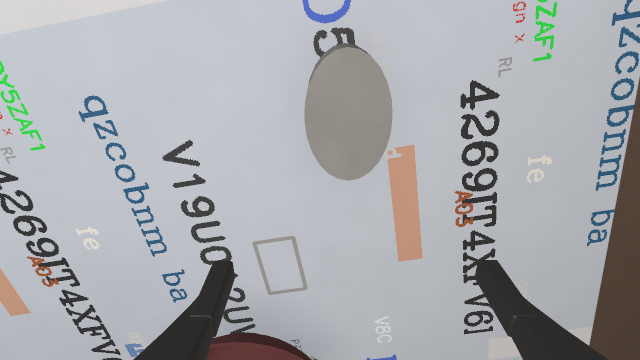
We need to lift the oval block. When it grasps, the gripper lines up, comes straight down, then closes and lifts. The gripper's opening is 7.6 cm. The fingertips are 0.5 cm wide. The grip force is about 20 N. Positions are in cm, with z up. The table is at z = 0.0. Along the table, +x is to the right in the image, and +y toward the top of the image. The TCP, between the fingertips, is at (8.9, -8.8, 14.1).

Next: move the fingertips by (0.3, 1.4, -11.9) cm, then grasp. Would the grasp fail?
No

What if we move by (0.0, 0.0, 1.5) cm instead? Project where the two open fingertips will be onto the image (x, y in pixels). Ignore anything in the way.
(222, 305) and (497, 304)

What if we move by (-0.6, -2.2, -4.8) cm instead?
(248, 241) and (413, 241)

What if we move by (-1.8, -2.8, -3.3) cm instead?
(216, 271) and (392, 270)

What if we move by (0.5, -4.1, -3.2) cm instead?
(270, 296) and (442, 296)
